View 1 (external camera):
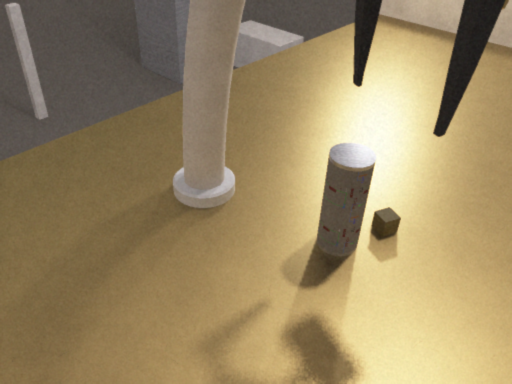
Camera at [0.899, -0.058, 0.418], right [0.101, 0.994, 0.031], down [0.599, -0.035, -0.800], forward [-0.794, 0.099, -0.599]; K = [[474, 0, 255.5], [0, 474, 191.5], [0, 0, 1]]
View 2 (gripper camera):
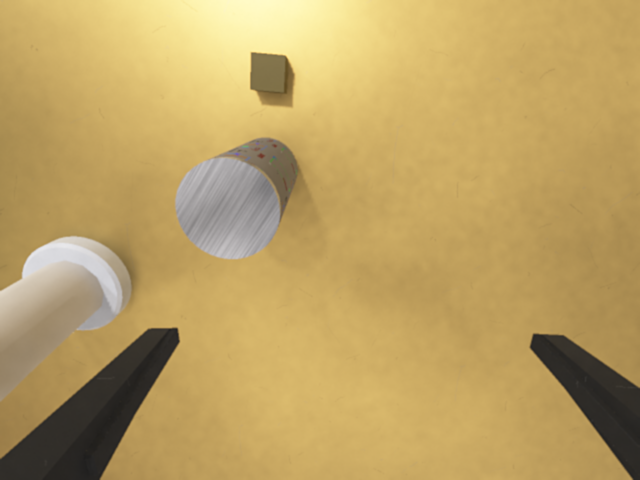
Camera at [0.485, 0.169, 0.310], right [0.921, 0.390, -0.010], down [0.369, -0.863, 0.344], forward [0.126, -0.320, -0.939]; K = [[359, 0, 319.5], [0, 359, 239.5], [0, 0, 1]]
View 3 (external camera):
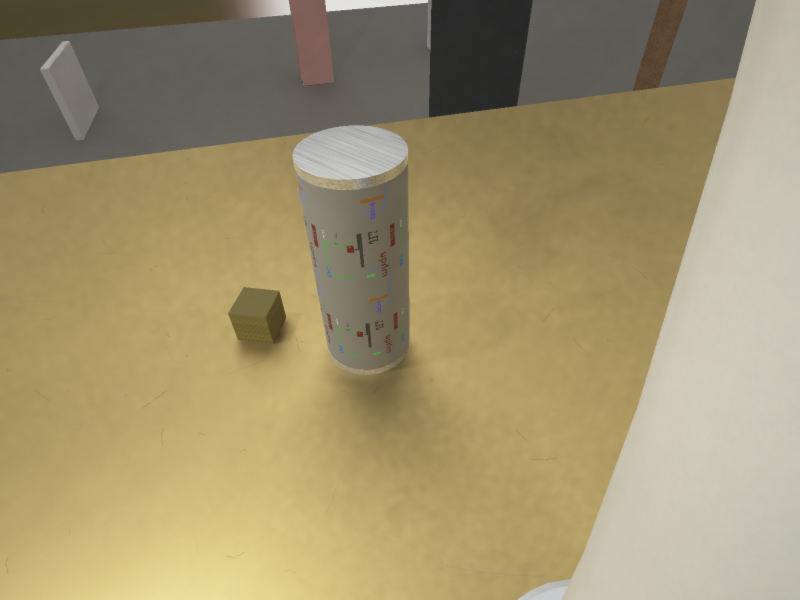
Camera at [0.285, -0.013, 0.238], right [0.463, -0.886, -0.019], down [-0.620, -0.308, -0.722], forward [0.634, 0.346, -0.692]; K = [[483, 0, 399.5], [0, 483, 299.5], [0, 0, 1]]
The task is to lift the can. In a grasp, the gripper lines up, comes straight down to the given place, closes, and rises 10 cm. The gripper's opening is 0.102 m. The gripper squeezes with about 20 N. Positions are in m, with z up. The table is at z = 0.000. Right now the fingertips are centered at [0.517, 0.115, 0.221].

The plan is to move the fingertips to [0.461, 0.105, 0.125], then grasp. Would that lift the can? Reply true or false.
true

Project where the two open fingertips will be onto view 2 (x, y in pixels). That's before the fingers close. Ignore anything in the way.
[140, 208] and [331, 210]
